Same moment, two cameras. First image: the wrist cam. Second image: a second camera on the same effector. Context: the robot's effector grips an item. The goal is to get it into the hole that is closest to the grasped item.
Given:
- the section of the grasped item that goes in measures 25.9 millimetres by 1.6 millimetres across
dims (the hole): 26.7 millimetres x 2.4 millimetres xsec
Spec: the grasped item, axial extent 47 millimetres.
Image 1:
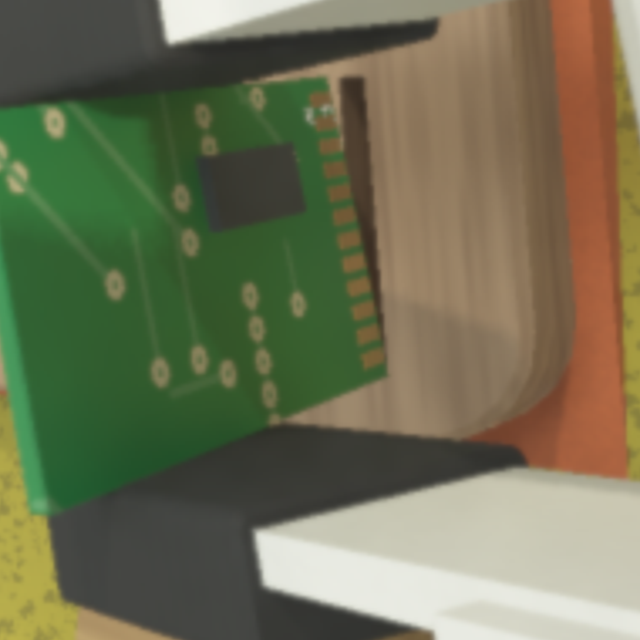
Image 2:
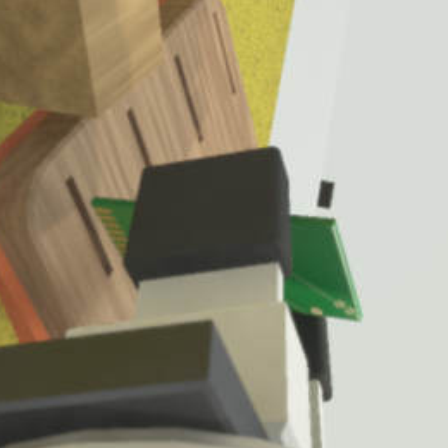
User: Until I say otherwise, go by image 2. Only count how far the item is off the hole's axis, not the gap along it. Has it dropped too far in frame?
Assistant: Yes
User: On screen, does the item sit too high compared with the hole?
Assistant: No
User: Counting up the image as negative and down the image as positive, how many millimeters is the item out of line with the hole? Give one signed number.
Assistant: +2.3 mm
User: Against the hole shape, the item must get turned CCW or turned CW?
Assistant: CW
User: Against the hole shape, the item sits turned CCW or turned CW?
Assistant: CCW
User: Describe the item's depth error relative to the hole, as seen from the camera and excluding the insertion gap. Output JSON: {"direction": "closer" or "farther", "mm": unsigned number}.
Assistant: {"direction": "closer", "mm": 1.4}
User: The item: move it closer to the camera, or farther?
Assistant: Farther
